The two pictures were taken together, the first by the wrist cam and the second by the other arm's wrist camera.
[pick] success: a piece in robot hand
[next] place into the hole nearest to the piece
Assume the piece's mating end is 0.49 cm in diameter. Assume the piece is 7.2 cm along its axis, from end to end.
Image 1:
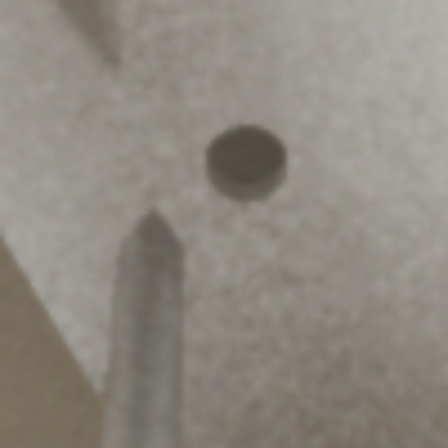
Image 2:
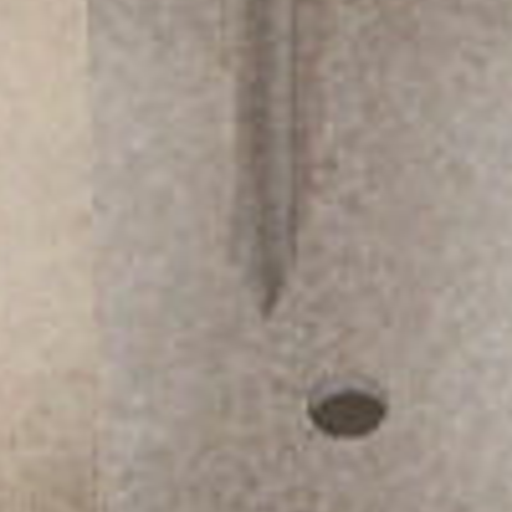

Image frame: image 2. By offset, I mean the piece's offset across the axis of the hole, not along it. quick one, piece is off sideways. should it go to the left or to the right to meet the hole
to the right
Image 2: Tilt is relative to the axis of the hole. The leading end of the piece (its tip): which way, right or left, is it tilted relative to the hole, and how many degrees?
Left, 3°
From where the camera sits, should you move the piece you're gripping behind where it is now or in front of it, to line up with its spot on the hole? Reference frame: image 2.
In front
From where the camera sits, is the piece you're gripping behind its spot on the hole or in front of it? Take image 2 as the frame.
Behind
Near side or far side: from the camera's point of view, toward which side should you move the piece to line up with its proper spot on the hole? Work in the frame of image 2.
Near side
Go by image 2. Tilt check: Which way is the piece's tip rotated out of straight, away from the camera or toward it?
The tip is rotated 2° toward the camera.
